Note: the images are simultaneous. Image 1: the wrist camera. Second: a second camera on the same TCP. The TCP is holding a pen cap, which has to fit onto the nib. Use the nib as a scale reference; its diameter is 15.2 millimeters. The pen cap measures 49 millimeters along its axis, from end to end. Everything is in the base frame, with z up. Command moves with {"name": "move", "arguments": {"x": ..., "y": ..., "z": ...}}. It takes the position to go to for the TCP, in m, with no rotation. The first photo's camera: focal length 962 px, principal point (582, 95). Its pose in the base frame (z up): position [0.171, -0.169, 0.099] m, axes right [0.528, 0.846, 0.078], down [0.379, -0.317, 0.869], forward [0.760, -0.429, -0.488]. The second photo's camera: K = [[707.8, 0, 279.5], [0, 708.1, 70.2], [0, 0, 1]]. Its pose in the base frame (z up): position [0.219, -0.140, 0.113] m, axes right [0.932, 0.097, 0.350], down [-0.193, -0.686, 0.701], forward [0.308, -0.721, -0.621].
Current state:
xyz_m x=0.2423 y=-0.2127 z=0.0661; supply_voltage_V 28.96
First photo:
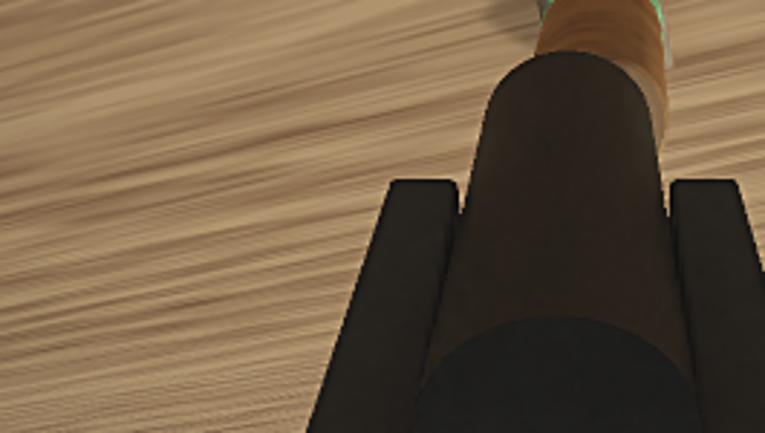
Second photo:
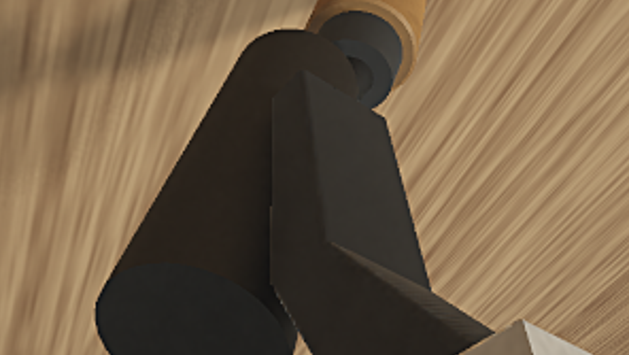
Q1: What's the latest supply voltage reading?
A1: 28.96 V

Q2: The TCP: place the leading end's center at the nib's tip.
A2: {"name": "move", "arguments": {"x": 0.2494, "y": -0.2145, "z": 0.0690}}
